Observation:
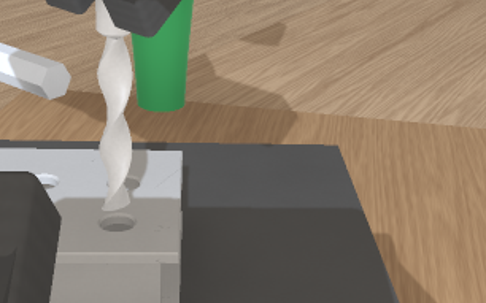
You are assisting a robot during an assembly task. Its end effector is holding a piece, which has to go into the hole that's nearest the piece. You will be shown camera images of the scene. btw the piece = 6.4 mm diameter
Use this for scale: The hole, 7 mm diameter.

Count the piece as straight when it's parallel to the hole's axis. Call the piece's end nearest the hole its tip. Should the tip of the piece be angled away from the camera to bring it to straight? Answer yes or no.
no
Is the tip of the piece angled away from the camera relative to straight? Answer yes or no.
yes
